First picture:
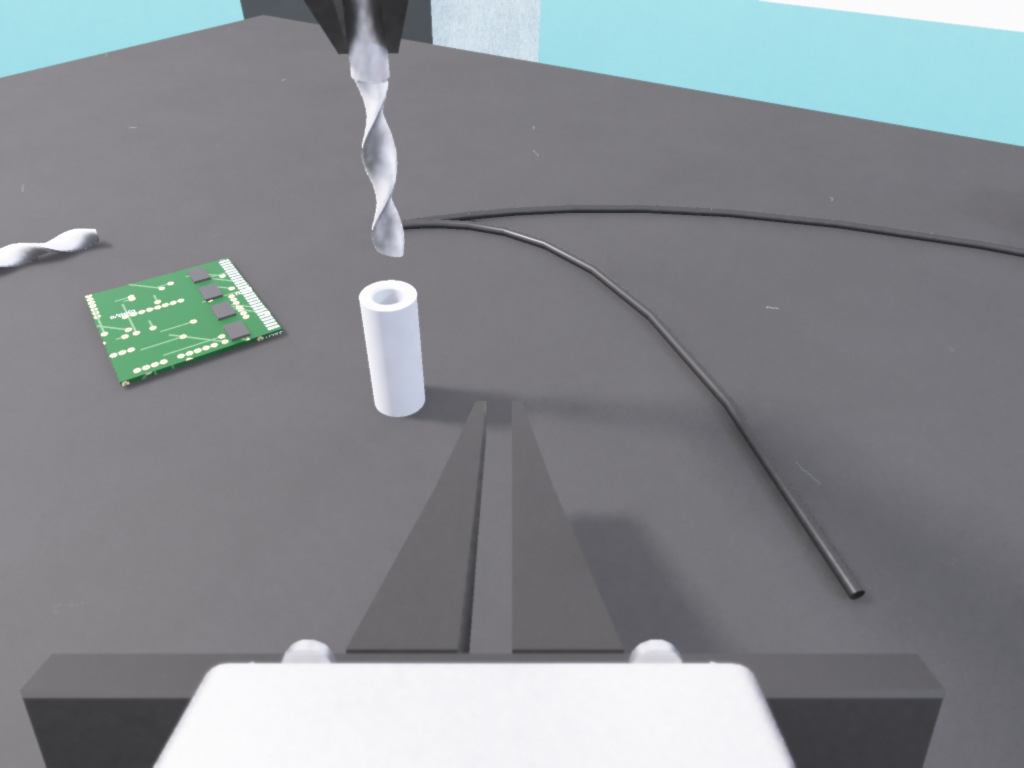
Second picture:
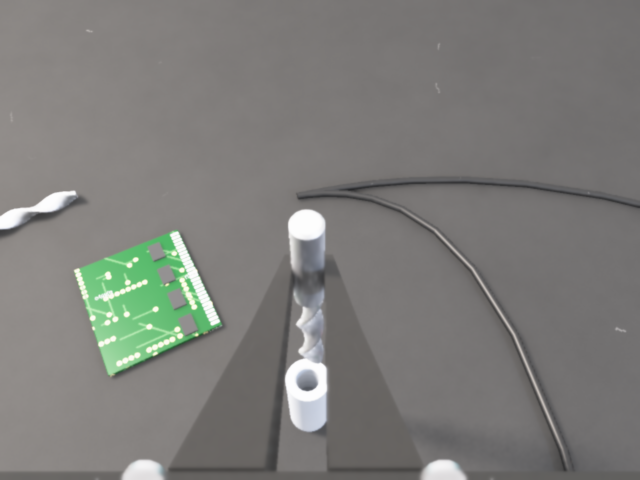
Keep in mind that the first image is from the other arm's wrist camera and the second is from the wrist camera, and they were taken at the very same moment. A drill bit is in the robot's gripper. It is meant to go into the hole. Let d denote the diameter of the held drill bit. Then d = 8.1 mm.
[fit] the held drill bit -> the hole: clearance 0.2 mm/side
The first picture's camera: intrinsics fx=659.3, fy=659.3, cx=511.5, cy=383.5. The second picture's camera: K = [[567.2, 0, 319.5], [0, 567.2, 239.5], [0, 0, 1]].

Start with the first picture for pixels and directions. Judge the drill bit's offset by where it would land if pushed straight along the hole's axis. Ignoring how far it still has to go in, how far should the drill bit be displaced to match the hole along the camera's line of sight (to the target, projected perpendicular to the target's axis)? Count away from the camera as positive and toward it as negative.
-4 mm
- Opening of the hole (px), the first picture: [388, 295]
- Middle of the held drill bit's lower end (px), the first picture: [389, 252]
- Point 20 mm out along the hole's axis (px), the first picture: [380, 225]
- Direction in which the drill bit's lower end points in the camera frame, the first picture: [-0.02, 0.76, 0.64]
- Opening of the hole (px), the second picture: [307, 379]
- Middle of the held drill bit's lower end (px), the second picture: [311, 356]
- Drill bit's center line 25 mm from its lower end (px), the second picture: [310, 323]
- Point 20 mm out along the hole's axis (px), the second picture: [306, 356]
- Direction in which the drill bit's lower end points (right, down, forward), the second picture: [0.00, 0.56, 0.83]
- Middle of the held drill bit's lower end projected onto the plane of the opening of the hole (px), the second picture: [311, 368]
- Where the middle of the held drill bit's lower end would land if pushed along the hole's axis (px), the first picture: [393, 286]
